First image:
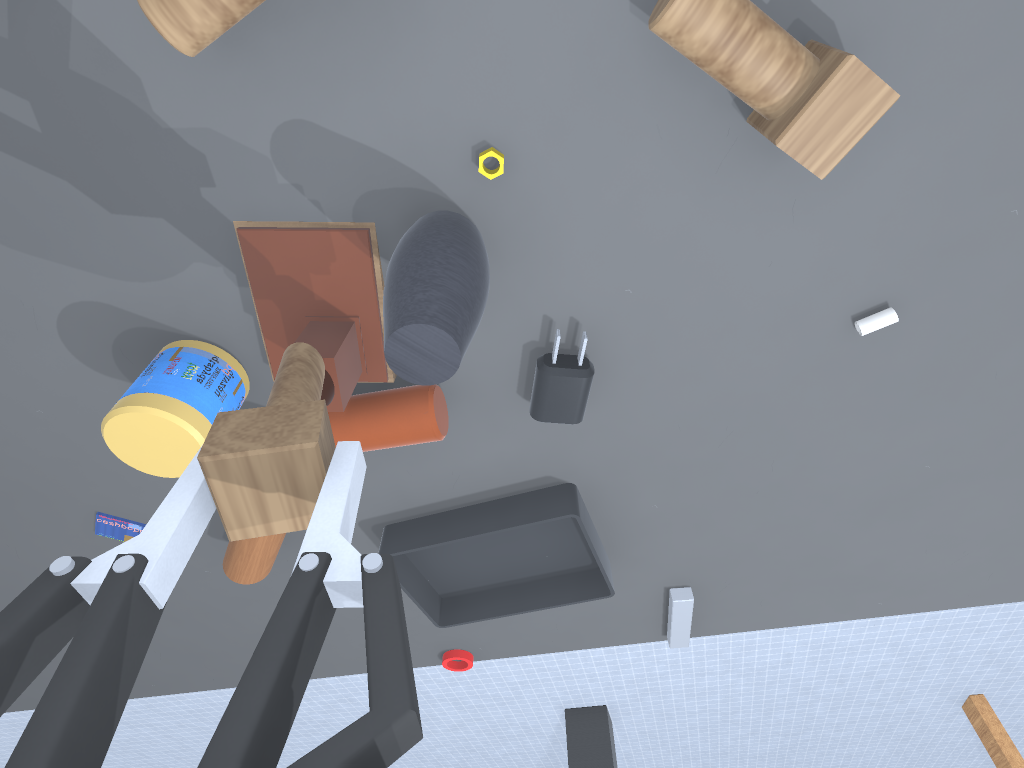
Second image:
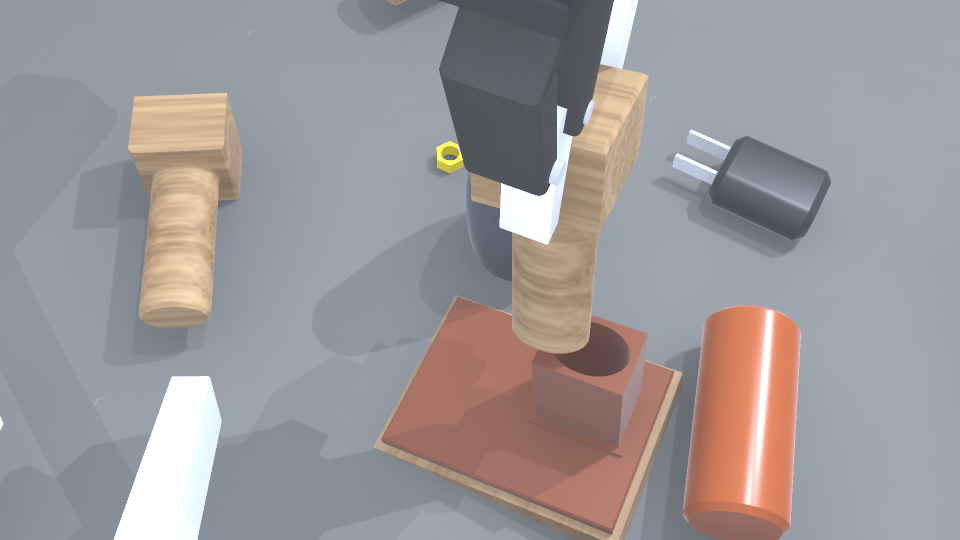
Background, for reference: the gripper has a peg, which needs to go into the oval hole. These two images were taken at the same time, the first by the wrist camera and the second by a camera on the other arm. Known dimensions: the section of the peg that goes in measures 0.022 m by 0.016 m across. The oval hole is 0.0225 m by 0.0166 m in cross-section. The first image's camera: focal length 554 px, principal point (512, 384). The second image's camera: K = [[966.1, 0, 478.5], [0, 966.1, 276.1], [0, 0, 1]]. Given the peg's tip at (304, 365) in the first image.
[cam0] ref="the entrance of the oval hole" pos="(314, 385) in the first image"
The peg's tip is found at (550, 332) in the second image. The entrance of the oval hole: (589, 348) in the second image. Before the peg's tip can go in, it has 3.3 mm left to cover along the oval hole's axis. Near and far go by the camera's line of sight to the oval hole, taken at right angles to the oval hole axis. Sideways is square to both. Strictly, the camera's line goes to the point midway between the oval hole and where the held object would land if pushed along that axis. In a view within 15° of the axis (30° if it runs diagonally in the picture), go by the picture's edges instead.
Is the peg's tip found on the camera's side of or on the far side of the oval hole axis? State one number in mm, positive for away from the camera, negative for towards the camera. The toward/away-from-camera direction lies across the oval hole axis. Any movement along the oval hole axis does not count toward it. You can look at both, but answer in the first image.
-8.6
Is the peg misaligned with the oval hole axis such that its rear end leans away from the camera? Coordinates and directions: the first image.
No
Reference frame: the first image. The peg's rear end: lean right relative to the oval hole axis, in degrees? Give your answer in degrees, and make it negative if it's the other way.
9
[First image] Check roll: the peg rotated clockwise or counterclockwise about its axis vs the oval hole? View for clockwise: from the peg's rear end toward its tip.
Counterclockwise
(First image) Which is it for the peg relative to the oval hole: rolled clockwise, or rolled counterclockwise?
Counterclockwise
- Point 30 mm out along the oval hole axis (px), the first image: (289, 428)
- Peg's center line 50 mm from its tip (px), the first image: (286, 437)
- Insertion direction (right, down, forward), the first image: [0.00, -0.52, 0.85]
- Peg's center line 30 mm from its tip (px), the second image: (553, 254)
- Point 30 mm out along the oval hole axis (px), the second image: (591, 289)
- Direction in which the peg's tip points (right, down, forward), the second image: [0.02, 0.70, 0.71]
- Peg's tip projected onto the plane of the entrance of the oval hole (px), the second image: (550, 338)
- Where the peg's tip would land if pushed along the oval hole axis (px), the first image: (306, 361)
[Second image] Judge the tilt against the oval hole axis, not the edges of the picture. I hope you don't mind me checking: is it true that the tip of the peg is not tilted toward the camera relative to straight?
No
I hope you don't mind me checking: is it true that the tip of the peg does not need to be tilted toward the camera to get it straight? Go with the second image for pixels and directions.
Yes
